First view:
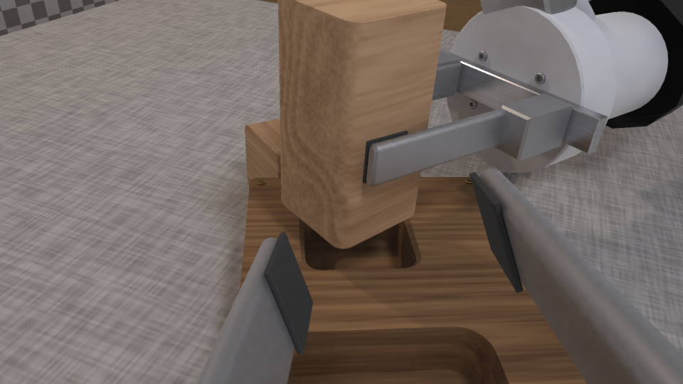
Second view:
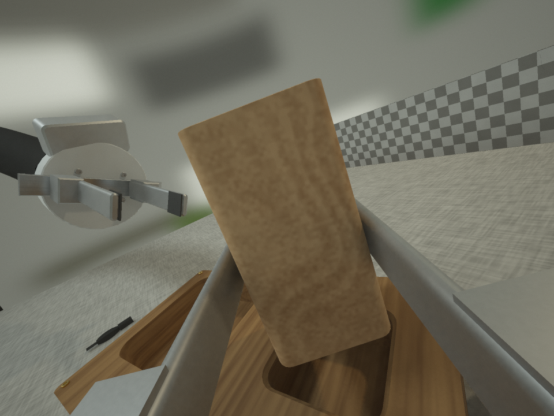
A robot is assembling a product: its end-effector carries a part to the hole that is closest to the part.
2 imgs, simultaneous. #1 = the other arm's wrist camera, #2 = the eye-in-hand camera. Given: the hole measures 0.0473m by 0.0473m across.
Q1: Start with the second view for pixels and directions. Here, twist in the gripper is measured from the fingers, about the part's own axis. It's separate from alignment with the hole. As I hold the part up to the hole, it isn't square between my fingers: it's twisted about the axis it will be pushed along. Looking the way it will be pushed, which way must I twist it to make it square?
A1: Clockwise
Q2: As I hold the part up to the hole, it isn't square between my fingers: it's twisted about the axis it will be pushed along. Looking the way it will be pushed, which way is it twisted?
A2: Counterclockwise
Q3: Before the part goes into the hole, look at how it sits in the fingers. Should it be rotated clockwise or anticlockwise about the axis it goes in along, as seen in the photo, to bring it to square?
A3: It should be rotated clockwise.
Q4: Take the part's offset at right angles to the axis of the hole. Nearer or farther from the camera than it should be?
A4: farther
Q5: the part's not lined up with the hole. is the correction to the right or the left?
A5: to the left
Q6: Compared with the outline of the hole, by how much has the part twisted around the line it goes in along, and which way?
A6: Anticlockwise, 34°.
